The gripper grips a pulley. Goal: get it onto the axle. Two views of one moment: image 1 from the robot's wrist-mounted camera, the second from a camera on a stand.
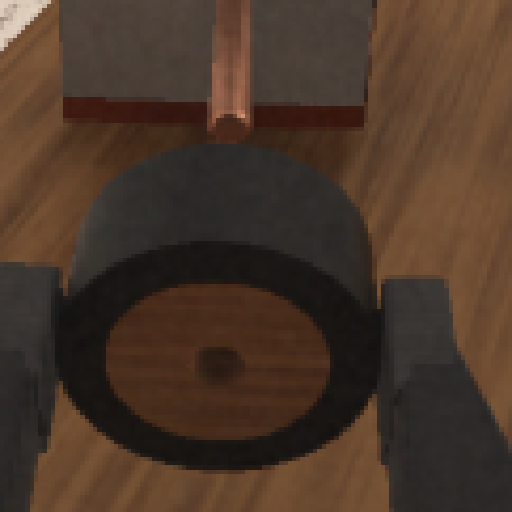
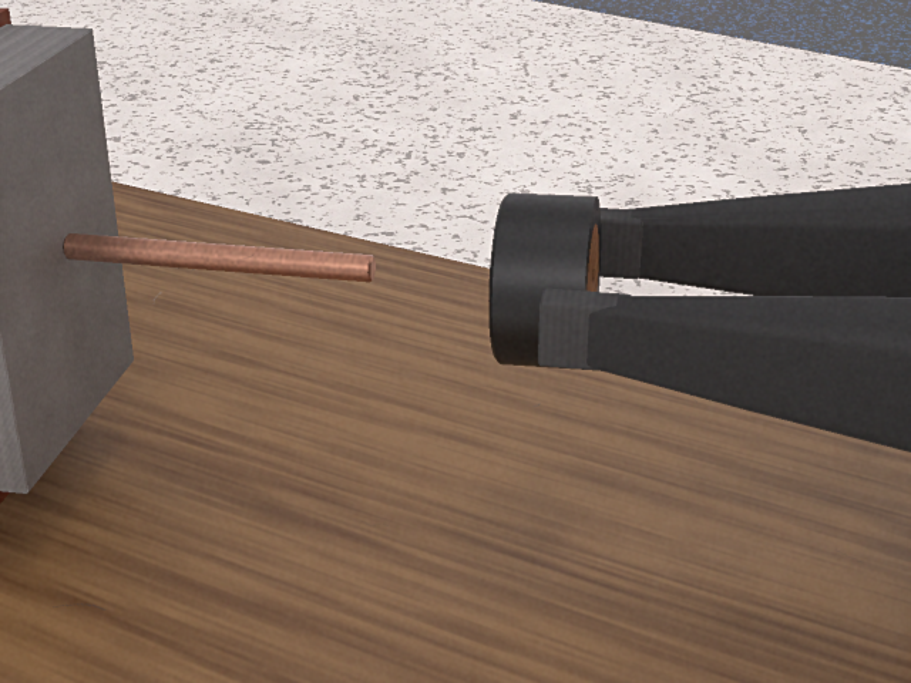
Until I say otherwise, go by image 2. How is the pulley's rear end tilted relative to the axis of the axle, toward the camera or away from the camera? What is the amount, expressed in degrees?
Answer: Toward, 2 degrees
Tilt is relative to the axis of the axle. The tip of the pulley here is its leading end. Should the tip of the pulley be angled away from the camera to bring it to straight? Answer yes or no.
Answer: no
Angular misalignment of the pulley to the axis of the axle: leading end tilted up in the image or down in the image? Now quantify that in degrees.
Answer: Down, 1 degree
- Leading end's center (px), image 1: (224, 259)
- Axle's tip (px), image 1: (229, 128)
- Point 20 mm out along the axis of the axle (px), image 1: (226, 223)
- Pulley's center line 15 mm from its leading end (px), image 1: (218, 345)
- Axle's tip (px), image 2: (373, 268)
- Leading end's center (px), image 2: (502, 278)
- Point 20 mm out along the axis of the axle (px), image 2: (469, 276)
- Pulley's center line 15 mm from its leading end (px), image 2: (576, 282)
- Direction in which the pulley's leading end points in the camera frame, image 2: [-0.98, -0.06, 0.18]
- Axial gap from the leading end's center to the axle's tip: 26.8 mm
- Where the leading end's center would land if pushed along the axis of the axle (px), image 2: (373, 269)
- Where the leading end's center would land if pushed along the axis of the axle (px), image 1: (229, 129)
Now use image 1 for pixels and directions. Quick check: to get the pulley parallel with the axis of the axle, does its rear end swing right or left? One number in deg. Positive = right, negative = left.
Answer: 1
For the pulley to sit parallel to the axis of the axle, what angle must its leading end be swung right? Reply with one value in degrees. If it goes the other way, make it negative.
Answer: -1
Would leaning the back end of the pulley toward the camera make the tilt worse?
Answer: Yes
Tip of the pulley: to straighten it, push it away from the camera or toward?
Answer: Toward
